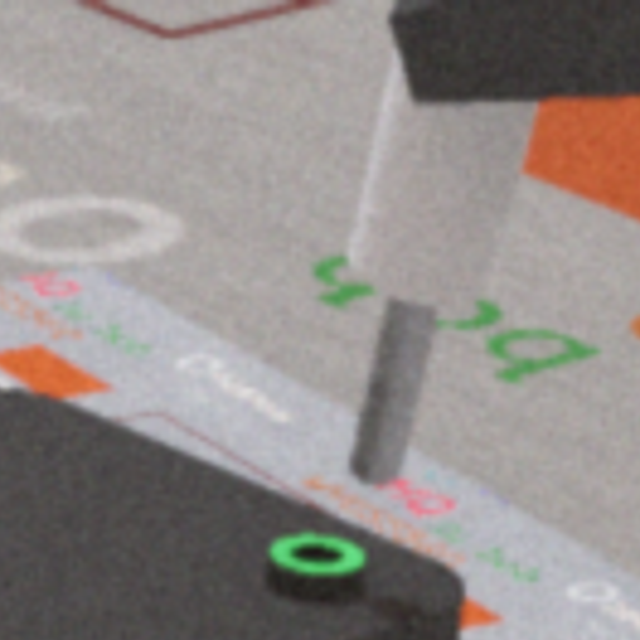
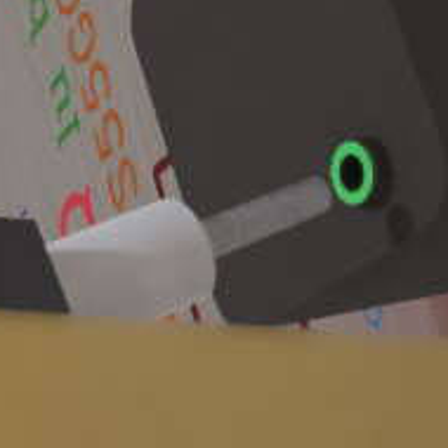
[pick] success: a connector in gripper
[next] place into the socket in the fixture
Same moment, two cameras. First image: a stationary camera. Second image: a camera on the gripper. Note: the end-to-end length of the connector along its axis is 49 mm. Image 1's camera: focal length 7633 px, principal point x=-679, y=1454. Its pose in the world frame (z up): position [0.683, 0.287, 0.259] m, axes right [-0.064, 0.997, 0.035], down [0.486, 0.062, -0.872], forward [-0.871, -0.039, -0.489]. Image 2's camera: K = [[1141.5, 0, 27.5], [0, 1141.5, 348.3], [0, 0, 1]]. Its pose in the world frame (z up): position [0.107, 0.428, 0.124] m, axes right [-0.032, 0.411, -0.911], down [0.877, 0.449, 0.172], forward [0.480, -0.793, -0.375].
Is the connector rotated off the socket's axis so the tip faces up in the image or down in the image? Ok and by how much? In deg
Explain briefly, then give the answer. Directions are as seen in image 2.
Tip at x=322, y=192
30 mm back along its center line: x=79, y=291
If it were straight, that would be at x=64, y=230
The difference has a component of 62.8 px down in the image
At about 10.52 px/mm, that's 62.8 / 10.52 = 6.0 mm
Its tail end leans asin(6.0 / 30) = 12° that way, so its tip points up in the image
Answer: 12 deg up
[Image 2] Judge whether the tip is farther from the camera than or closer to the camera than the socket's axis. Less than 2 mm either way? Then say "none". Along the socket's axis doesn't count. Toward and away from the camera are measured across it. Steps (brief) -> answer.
Image 2: tip at x=322, y=192, socket at x=351, y=173
Image 1: tip at x=372, y=476, socket at x=317, y=554
Let g be the gap along the axis, d the offset away from image 2's camera, and s the offset downward in image 2
s ≈ 1.6 mm
In image 2 it looks 3.1 mm out along the axis: 0.78 g + 0.63 d = 3.1
In image 1 it looks 6.1 mm out along the axis: 0.93 g - 0.19 d - 0.33 s = 6.1
Solving: g = 6.5 mm, d = -3.1 mm
Answer: Closer
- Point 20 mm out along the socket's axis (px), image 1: x=344, y=301
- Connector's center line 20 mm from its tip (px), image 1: x=427, y=243
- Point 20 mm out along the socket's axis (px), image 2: x=194, y=195
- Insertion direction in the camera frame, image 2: [0.91, -0.17, 0.37]
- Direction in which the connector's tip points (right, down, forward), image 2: [0.86, -0.36, 0.35]
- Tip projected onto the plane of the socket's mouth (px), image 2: x=372, y=185
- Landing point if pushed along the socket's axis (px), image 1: x=363, y=558
